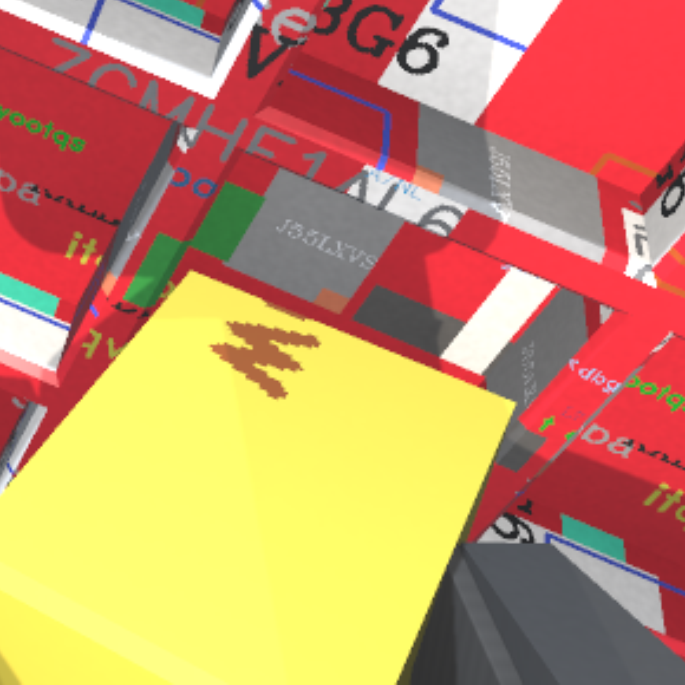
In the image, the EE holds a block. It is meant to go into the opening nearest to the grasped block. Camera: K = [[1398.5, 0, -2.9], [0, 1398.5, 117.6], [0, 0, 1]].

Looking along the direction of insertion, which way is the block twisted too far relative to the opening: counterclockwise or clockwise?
counterclockwise
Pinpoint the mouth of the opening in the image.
(337,362)
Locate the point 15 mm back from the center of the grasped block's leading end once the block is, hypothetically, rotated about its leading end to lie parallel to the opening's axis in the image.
(298,623)
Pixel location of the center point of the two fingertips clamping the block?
(184,646)
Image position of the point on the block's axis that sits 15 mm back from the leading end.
(237,584)
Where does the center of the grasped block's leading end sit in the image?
(317,449)
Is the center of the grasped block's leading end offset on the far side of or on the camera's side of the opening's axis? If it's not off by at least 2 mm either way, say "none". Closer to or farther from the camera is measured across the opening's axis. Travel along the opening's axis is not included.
Camera's side
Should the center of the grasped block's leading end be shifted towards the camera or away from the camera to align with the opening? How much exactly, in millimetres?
4.2 mm away
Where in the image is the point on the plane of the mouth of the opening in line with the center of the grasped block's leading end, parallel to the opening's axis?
(330,323)
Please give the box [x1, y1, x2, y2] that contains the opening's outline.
[102, 158, 615, 536]
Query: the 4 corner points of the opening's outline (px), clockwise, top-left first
(241,158), (615,317), (419,536), (102,399)
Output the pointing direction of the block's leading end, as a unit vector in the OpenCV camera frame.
[0.52, -0.41, 0.75]
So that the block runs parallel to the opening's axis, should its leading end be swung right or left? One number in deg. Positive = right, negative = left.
-16
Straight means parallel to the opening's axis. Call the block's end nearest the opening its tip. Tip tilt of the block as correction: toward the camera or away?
As correction, the tip should be tilted 8° toward the camera.
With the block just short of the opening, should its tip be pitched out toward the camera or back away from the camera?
Out toward the camera
